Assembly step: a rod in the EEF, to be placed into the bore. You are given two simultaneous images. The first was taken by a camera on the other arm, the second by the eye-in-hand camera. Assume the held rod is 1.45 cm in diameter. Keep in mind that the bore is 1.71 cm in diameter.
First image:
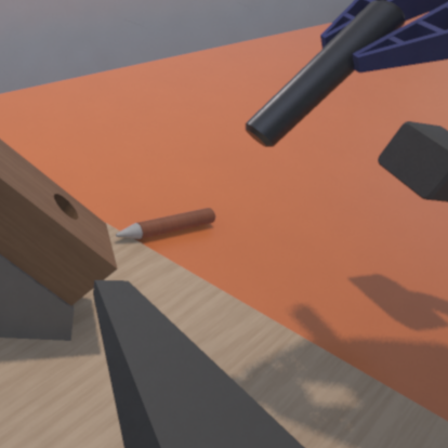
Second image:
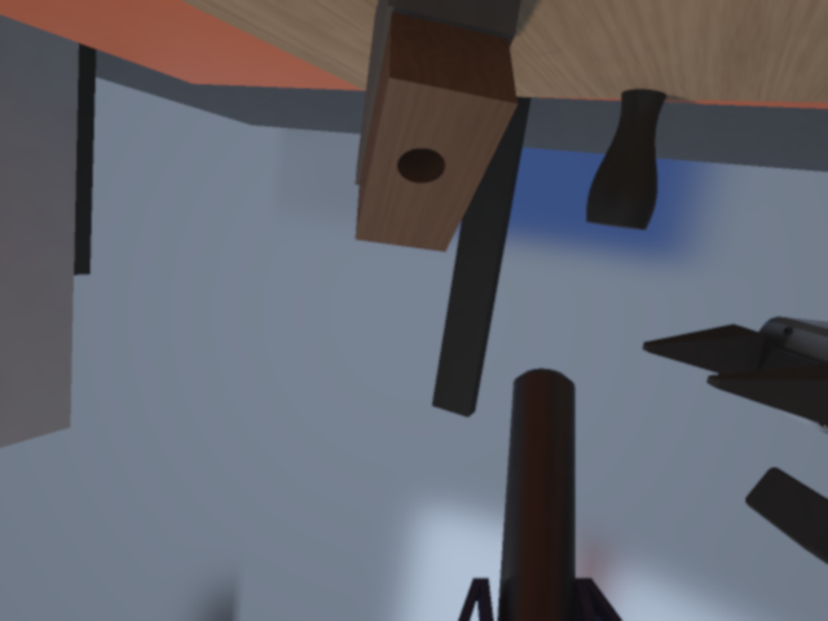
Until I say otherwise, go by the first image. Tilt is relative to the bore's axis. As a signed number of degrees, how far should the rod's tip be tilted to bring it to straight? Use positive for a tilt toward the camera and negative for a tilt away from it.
-9°
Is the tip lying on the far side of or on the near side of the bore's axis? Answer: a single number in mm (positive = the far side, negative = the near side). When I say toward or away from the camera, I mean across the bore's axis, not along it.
-9.8
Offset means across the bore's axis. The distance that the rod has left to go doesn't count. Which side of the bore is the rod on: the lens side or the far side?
the lens side
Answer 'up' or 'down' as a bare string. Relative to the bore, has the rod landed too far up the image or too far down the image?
down
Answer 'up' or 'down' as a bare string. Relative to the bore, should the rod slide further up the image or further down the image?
up
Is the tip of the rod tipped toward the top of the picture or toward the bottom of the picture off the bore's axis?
Down
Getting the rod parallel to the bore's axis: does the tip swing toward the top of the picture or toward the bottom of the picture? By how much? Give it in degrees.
Up, 4°
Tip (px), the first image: (255, 138)
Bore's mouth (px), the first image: (66, 206)
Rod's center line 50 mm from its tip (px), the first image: (353, 45)
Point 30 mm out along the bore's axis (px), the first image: (109, 167)
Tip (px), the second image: (544, 378)
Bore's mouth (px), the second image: (421, 166)
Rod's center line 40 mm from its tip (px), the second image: (537, 559)
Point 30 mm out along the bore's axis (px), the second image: (421, 235)
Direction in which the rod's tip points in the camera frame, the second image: [0.16, -0.84, 0.52]
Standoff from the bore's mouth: 85.8 mm
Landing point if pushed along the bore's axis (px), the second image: (512, 127)
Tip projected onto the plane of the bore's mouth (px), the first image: (105, 261)
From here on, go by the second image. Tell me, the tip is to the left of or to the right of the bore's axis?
Right
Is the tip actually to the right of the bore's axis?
Yes
